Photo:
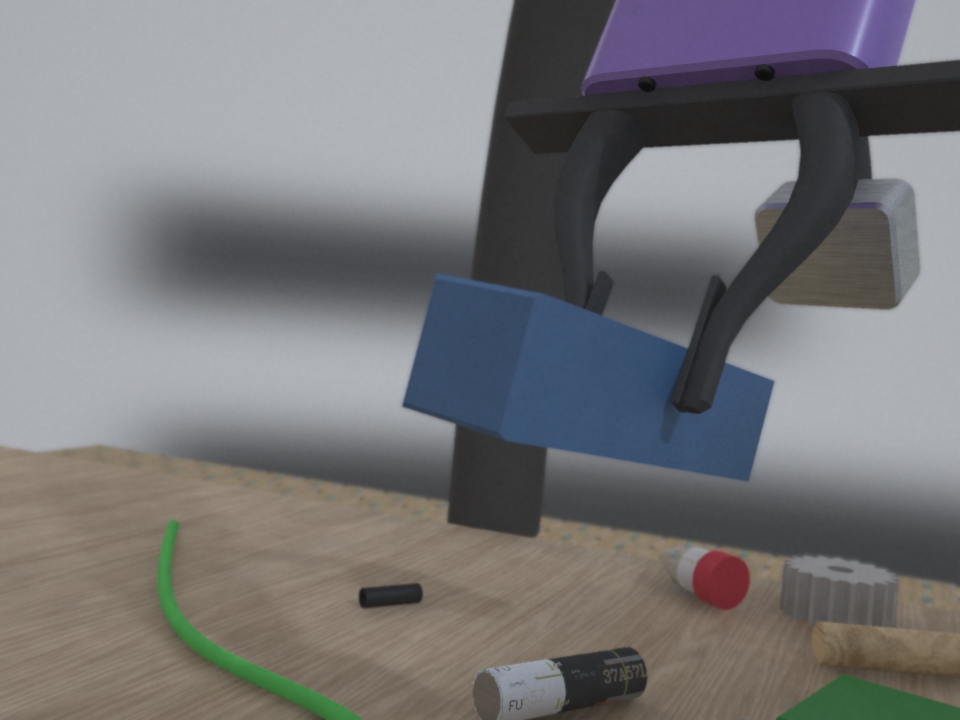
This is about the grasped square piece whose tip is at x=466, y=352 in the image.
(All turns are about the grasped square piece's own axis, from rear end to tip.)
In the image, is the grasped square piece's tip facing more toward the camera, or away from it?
Toward
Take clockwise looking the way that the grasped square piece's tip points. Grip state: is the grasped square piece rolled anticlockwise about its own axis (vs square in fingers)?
Yes
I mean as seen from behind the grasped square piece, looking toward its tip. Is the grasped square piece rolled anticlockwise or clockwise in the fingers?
Anticlockwise
